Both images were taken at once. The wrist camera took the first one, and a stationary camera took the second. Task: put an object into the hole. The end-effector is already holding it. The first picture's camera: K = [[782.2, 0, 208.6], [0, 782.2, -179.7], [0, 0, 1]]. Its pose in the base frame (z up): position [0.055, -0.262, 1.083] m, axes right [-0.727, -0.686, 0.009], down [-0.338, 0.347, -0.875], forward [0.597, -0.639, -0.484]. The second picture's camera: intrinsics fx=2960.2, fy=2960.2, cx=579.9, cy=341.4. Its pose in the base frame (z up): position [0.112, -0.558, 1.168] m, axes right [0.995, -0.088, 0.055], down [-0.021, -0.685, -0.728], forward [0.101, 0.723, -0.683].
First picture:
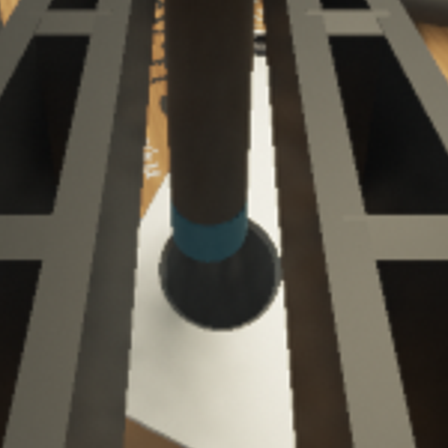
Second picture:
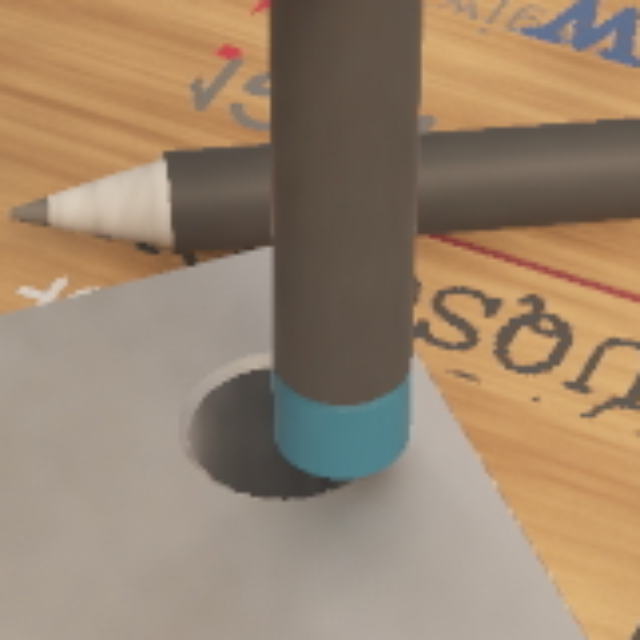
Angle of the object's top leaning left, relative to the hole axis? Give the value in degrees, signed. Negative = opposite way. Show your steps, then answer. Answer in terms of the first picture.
Lower end at (209, 228)
50 mm back along its center line: (209, 36)
If it were straight, that would be at (211, 36)
The difference has a component of 2.7 px left
At about 6.15 px/mm, that's 2.7 / 6.15 = 0.4 mm
Its top leans asin(0.4 / 50) = 0° that way
=> 0
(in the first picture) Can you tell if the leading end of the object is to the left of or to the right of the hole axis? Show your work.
Lower end at (209, 228), hole at (220, 266)
Gap along the axis ≈ 1.3 mm
Pushed straight in, it lands at (209, 232)
Its miss has a component of 12.0 px left
Scale that way ≈ 5.25 px/mm
Offset = 12.0 / 5.25 = 2.3 mm
=> Left
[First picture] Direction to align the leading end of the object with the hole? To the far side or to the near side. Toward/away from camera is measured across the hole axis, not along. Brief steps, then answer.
The first picture: lower end at (209, 228), hole at (220, 266)
The second picture: lower end at (342, 436), hole at (284, 424)
Let g be the gap along the axis, d the offset away from the first picture's camera, and s the offset to the right in the first picture
s ≈ -2.3 mm
In the first picture it looks 6.4 mm out along the axis: 0.52 g + 0.85 d + 0.01 s = 6.4
In the second picture it looks -1.5 mm out along the axis: 0.71 g - 0.52 d - 0.47 s = -1.5
Solving: g = 1.3 mm, d = 6.8 mm
=> Near side
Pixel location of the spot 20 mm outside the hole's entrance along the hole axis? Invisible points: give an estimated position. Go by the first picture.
(222, 198)
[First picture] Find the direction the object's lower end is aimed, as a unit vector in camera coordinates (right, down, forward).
[0.00, 0.88, 0.48]
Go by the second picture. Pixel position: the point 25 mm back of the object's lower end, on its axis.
(343, 263)
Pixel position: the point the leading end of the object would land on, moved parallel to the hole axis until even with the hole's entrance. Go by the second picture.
(342, 445)
